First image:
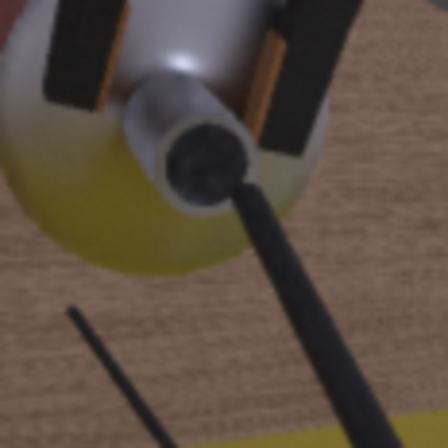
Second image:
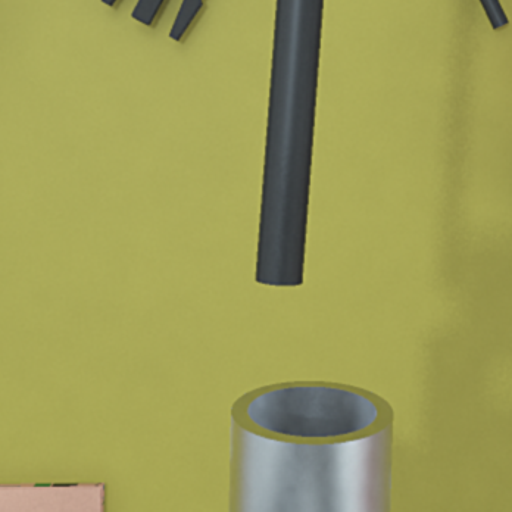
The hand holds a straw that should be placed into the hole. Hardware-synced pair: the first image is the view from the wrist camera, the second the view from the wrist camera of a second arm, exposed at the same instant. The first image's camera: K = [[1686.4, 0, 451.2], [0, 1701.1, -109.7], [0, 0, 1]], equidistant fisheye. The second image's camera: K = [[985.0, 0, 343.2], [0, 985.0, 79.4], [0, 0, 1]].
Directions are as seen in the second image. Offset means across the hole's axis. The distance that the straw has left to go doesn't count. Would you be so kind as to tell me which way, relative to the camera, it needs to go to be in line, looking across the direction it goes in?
Toward the camera
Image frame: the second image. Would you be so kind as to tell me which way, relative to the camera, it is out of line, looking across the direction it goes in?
Away from the camera
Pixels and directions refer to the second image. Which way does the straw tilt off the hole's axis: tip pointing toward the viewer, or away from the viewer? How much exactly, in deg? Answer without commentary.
Toward, 4 degrees
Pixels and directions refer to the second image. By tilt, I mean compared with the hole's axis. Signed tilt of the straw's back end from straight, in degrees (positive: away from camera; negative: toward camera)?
+4°
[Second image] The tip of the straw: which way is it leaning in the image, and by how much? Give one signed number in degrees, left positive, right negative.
3°
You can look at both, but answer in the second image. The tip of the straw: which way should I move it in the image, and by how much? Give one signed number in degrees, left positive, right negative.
-3°
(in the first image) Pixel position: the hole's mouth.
[206, 165]
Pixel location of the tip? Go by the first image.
[248, 198]
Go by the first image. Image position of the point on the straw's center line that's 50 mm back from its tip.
[313, 326]
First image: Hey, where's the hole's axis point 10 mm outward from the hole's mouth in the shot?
[220, 181]
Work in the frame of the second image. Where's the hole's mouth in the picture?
[312, 410]
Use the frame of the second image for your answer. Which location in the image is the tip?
[278, 281]
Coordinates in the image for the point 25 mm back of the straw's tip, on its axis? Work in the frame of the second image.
[296, 50]
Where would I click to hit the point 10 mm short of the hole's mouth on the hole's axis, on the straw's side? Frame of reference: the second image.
[314, 318]
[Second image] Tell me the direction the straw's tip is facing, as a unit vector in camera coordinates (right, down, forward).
[-0.07, 1.00, -0.02]
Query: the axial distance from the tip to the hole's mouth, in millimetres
14 mm
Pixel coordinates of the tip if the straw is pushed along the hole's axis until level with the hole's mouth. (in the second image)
[275, 405]
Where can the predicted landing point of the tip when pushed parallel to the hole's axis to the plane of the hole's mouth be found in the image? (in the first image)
[228, 175]
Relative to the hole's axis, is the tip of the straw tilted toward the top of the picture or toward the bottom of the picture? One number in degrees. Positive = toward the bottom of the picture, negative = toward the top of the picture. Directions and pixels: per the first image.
-3
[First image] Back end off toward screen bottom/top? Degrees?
Toward screen bottom, 3°
